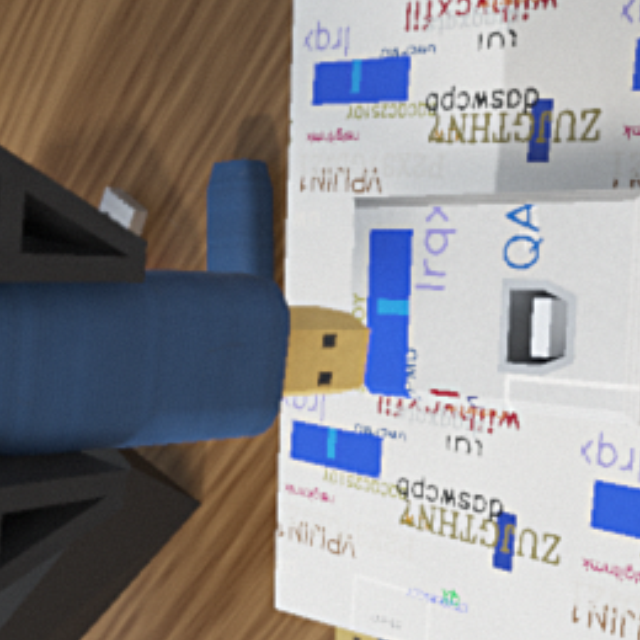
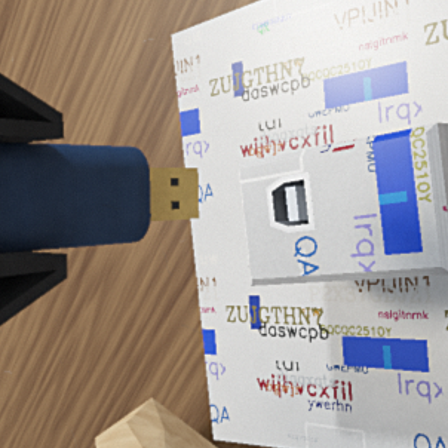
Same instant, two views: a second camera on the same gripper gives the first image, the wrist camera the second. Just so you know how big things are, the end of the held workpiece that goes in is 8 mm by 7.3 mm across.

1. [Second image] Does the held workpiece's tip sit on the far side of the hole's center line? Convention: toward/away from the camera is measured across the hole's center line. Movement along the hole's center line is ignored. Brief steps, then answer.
The second image: tip at [183, 193], hole at [289, 204]
The first image: tip at [340, 351], hole at [536, 327]
Let g be the gap along the axis, d the offset away from the second image's camera, and s the offset downward in the second image
s ≈ -2.4 mm
In the second image it looks 16.8 mm out along the axis: 0.58 g + 0.81 d + 0.01 s = 16.8
In the first image it looks 18.5 mm out along the axis: 0.56 g - 0.82 d - 0.13 s = 18.5
Solving: g = 30.7 mm, d = -1.2 mm
Answer: No

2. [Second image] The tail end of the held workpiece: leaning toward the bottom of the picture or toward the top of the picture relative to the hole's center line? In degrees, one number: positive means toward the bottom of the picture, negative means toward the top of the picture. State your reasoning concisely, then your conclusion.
Tip at [183, 193]
30 mm back along its center line: [30, 197]
If it were straight, that would be at [30, 197]
The difference has a component of 0.0 px toward the top of the picture
At about 7.45 px/mm, that's 0.0 / 7.45 = 0.0 mm
Its tail end leans asin(0.0 / 30) = 0° that way
Answer: 0

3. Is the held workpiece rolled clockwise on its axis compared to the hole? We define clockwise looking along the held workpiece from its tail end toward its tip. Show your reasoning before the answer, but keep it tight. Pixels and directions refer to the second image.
Across its tip, its midline runs from [182, 168] to [183, 218]
Matched to the hole, that would run from [180, 169] to [185, 218]
So it's rolled about 7° clockwise
Answer: Yes
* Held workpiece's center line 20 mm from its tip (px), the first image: [181, 355]
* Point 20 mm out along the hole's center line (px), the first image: [423, 328]
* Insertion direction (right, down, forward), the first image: [0.72, -0.05, 0.69]
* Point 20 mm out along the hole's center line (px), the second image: [221, 206]
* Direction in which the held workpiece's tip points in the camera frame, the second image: [0.72, -0.05, 0.69]
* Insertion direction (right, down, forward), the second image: [0.72, -0.05, 0.69]
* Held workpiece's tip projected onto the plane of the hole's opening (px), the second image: [294, 191]
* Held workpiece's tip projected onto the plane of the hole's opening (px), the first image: [525, 347]

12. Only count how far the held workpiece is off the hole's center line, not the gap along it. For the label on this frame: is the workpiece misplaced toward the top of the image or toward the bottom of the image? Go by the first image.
Bottom

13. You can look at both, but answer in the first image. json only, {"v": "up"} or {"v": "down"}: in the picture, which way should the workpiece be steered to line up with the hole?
{"v": "up"}
